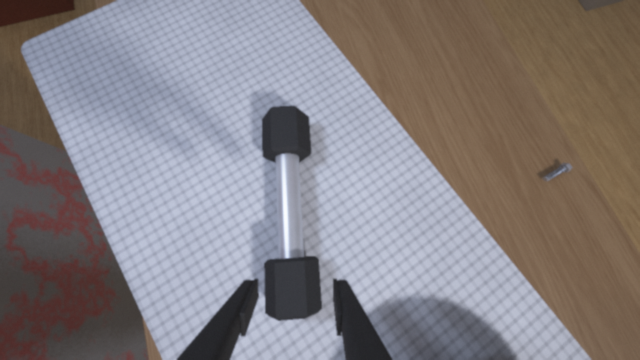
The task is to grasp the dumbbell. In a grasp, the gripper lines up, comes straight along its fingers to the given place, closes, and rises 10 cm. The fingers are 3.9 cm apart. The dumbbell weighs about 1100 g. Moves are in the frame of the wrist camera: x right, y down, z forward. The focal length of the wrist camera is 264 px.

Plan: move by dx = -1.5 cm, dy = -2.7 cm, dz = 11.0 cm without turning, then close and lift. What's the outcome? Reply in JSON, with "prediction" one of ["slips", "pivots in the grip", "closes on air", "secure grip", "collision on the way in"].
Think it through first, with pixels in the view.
Open fingertips: [270, 210] and [311, 211]
Their height above the table: 3.4 cm
Way in: clear.
The fingers overlap it by 0.3 cm from their tips.
They meet a corner or a slope.
That's too steep for friction to hold.
Answer: {"prediction": "slips"}

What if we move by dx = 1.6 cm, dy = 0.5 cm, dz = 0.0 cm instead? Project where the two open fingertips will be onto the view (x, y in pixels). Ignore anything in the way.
[289, 296] and [363, 296]

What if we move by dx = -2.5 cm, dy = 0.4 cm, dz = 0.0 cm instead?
[212, 294] and [286, 294]
